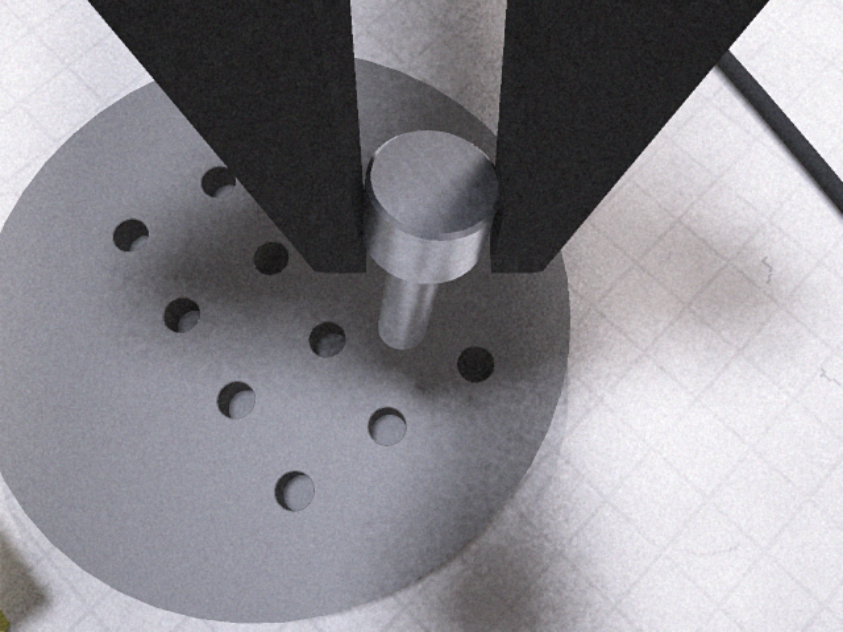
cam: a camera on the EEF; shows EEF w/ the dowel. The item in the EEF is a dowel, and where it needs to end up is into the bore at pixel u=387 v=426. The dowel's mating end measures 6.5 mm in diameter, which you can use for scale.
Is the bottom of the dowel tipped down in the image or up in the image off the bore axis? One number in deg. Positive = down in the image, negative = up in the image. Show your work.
Bottom at [401, 328]
30 mm back along its center line: [432, 193]
If it were straight, that would be at [391, 246]
The difference has a component of 56.2 px up in the image
At about 9.27 px/mm, that's 56.2 / 9.27 = 6.1 mm
Its upper end leans asin(6.1 / 30) = 12° that way, so its bottom points down in the image
=> 12
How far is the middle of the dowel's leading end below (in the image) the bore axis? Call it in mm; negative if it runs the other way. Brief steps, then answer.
Bottom at [401, 328], bore at [387, 426]
Gap along the axis ≈ 35.9 mm
Pushed straight in, it lands at [408, 381]
Its miss has a component of 44.9 px up in the image
Scale that way ≈ 5.5 px/mm
Offset = 44.9 / 5.5 = 8.2 mm
=> -8.2
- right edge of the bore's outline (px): [405, 426]
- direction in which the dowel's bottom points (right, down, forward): [-0.13, 0.47, 0.87]
